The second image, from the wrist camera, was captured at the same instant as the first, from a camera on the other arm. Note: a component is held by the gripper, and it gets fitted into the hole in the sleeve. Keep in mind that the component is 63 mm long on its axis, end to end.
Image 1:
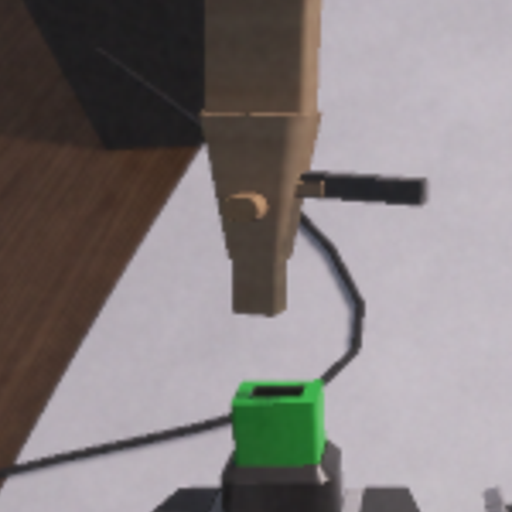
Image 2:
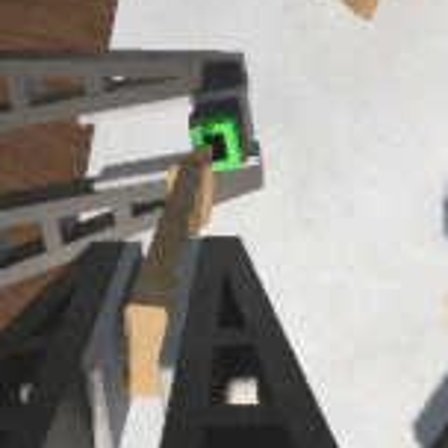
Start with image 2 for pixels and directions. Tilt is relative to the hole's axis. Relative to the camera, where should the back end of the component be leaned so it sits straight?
Toward the camera

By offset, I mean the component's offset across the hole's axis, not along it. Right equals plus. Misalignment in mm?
-2 mm

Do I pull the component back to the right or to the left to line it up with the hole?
right

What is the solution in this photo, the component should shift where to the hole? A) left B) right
B
